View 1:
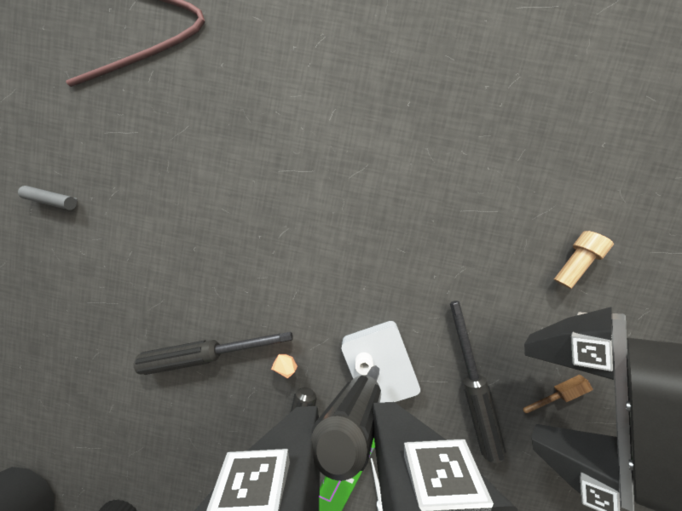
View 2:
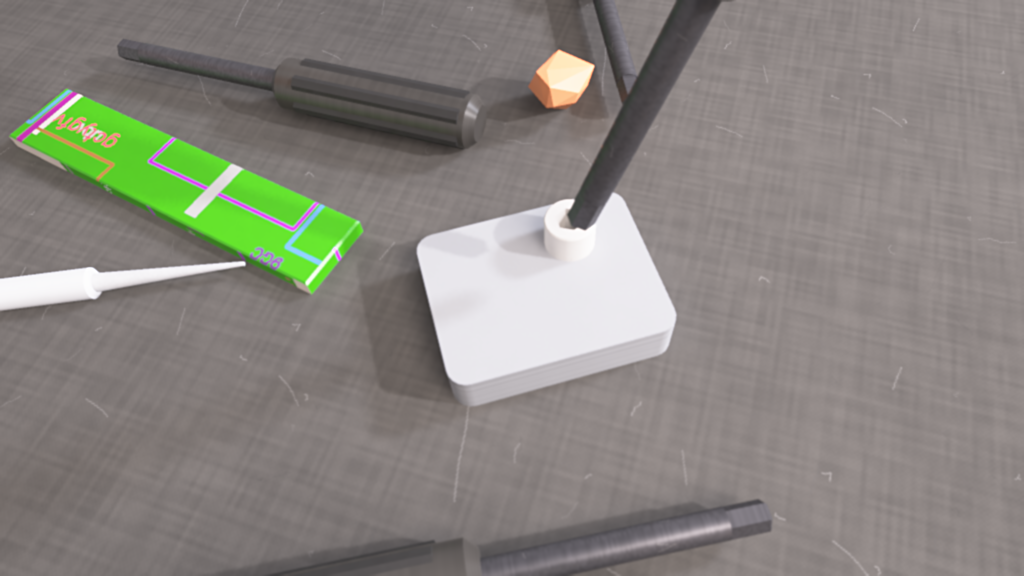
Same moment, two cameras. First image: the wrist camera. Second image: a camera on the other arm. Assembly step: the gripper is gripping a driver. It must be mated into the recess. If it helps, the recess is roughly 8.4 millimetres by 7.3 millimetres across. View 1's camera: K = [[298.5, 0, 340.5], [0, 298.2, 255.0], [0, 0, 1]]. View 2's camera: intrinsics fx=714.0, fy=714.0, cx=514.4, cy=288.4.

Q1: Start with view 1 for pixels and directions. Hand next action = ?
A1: Swing the driver's tail end 6 degrees right and 19 degrees away from the camera, pivoting on its tip. Shift the driver 8 mm left and 2 mm away from the camera. Then slide it straight in.
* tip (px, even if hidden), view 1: (375,370)
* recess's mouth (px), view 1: (364,366)
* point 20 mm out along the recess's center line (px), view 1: (364,380)
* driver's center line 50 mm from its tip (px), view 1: (368,384)
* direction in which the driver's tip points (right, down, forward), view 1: [0.19, 0.20, 0.96]
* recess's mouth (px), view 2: (569,219)
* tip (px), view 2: (579,221)
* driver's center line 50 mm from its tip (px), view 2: (666,60)
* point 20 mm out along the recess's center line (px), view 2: (571,170)
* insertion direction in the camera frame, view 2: [0.05, 0.53, 0.85]
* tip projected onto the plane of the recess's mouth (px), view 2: (578,243)
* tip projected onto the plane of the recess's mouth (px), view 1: (374,363)
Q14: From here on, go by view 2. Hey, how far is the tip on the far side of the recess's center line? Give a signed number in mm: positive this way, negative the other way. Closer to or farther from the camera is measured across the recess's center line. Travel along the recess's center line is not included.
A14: -8
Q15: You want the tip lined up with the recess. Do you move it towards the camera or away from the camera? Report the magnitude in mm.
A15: away, 8 mm
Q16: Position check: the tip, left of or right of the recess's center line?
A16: right
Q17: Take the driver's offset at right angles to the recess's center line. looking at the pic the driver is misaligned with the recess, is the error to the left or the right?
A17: to the right
